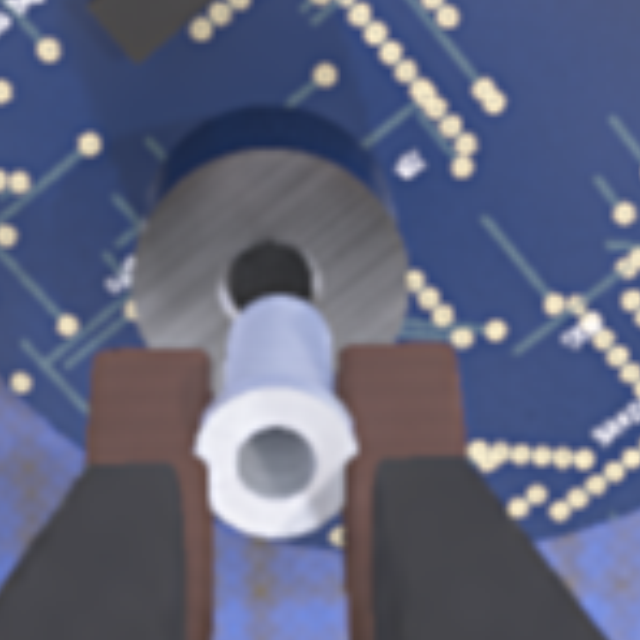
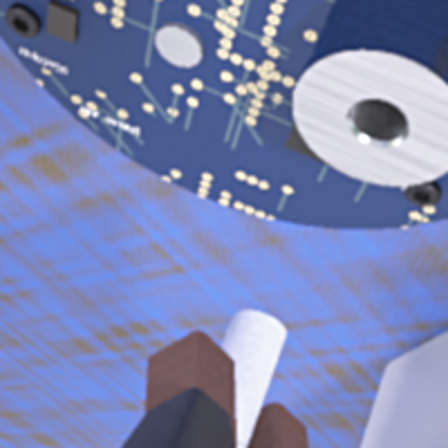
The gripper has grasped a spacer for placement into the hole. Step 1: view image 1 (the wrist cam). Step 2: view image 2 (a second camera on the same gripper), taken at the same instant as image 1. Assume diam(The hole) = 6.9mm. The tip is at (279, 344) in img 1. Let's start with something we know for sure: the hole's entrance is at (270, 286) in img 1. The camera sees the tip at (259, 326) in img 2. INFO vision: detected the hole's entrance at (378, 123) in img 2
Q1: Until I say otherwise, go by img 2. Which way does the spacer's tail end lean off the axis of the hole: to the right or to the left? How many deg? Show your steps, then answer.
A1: Tip at (259, 326)
10 mm back along its center line: (230, 405)
If it were straight, that would be at (228, 404)
The difference has a component of 2.4 px to the right
At about 9.55 px/mm, that's 2.4 / 9.55 = 0.3 mm
Its tail end leans asin(0.3 / 10) = 2° that way, so its tip points to the left
=> 2° right

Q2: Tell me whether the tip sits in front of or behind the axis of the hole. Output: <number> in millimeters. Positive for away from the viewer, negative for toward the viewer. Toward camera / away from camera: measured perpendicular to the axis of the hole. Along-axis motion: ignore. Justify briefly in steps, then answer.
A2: Img 2: tip at (259, 326), hole at (378, 123)
Img 1: tip at (279, 344), hole at (270, 286)
Let g be the gap along the axis, d the offset away from img 2's camera, and s the offset to the right in img 2
s ≈ -4.3 mm
In img 2 it looks 24.2 mm out along the axis: 0.73 g + 0.68 d + 0.02 s = 24.2
In img 1 it looks 3.5 mm out along the axis: 0.31 g - 0.7 d + 0.64 s = 3.5
Solving: g = 29.4 mm, d = 4.1 mm
=> 4.1

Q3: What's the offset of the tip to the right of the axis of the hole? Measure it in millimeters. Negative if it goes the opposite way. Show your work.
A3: Tip at (259, 326), hole at (378, 123)
Gap along the axis ≈ 29.7 mm
Pushed straight in, it lands at (336, 132)
Its miss has a component of 35.4 px to the left
Scale that way ≈ 8.22 px/mm
Offset = 35.4 / 8.22 = 4.3 mm
=> -4.3
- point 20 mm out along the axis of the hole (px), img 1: (271, 378)
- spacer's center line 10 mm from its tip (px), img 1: (277, 409)
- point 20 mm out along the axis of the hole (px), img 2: (329, 252)
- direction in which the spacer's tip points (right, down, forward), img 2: [0.31, -0.84, 0.44]
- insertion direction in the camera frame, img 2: [0.34, -0.83, 0.44]
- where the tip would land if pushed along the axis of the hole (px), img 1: (275, 212)
